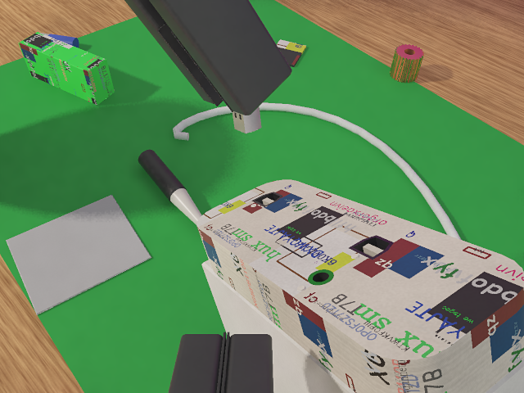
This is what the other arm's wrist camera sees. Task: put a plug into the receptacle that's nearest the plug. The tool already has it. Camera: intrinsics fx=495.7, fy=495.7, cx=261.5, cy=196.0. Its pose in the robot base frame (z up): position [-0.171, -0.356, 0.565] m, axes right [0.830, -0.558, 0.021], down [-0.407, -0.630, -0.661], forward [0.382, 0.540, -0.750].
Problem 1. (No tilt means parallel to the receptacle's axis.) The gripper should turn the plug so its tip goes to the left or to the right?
So the tip goes to the right.

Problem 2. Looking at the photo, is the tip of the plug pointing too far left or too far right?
It's pointing too far left.

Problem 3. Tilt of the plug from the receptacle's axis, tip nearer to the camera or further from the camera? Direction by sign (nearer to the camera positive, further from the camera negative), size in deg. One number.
-2

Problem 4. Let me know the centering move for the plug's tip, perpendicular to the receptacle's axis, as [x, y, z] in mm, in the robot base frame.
[0.3, 0.8, -0.4]

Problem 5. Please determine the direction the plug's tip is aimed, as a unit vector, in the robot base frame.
[-0.12, -0.40, -0.91]

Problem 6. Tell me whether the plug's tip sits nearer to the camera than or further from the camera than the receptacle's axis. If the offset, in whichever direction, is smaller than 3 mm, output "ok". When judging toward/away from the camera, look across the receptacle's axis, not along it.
ok
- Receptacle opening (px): [268, 198]
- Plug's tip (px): [248, 129]
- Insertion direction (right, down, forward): [0.25, 0.89, 0.39]
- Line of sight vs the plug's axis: 73°
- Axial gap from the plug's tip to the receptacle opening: 28.5 mm
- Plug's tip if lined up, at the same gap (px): [248, 128]
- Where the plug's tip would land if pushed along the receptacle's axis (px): [268, 199]
